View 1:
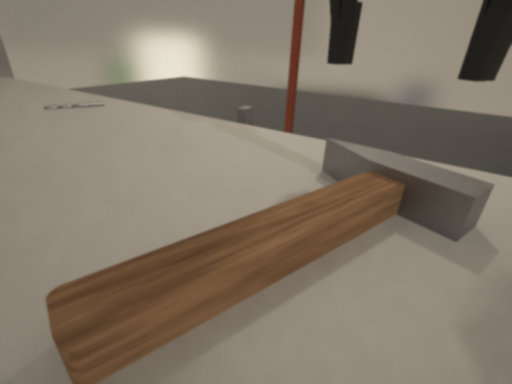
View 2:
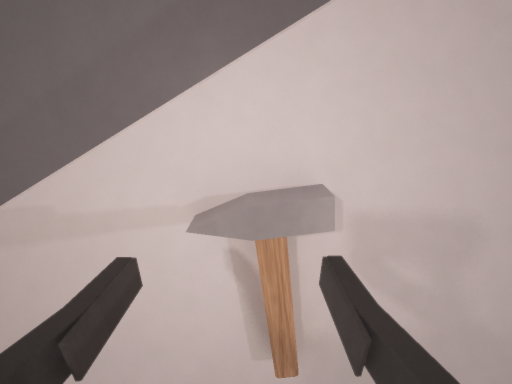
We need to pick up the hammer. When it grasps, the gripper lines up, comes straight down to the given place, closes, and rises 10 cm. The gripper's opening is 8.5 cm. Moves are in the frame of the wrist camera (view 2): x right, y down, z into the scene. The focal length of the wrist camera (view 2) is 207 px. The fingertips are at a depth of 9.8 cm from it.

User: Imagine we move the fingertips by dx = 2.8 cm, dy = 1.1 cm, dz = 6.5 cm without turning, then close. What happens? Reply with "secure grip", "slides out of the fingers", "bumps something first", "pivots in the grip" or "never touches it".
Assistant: never touches it
